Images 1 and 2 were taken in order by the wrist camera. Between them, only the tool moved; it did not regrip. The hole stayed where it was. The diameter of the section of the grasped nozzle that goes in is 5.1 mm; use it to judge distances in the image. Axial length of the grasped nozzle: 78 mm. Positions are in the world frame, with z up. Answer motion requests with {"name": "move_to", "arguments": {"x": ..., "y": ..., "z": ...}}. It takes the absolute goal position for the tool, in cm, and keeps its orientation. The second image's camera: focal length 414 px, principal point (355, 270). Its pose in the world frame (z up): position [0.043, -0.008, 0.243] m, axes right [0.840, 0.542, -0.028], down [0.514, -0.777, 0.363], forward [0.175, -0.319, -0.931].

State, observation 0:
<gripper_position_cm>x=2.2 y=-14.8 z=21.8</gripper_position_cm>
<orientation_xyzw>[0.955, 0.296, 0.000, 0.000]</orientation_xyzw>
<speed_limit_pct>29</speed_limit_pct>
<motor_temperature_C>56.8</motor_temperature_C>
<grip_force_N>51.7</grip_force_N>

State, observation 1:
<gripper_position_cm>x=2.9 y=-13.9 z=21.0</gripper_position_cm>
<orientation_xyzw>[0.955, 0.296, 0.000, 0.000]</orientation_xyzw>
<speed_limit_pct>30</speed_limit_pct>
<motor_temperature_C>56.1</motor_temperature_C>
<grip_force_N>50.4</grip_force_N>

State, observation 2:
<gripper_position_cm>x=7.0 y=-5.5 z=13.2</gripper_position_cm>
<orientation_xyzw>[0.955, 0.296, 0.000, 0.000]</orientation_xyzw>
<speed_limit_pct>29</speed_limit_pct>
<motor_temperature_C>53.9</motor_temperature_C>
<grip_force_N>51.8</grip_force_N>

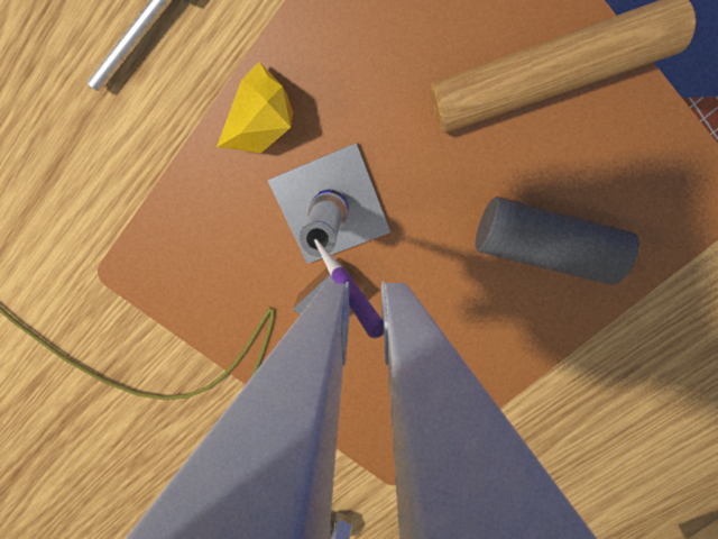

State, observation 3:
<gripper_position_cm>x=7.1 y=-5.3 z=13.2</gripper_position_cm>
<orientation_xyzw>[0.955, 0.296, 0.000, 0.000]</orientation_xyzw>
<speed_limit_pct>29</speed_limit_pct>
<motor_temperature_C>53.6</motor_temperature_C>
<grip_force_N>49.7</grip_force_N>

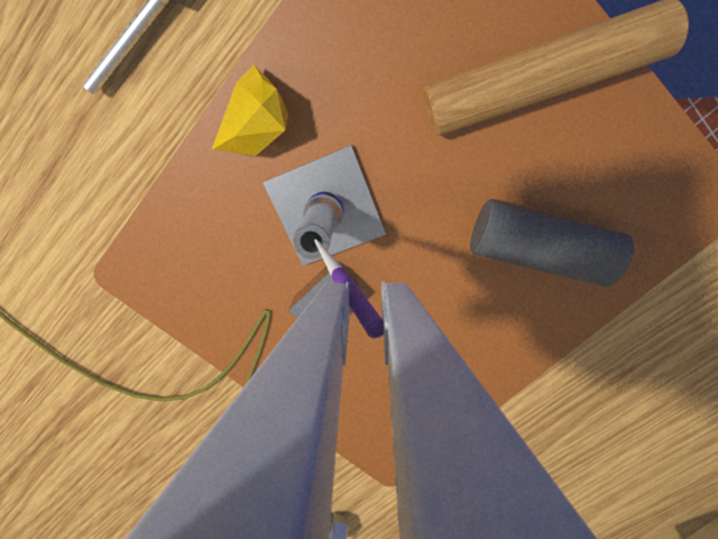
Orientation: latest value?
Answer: [0.955, 0.296, 0.000, 0.000]

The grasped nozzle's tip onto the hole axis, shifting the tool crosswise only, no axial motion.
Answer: {"name": "move_to", "arguments": {"x": 7.0, "y": -5.5, "z": 13.2}}

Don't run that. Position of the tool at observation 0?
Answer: x=2.2 y=-14.8 z=21.8

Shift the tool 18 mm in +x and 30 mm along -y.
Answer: {"name": "move_to", "arguments": {"x": 8.9, "y": -8.3, "z": 13.2}}
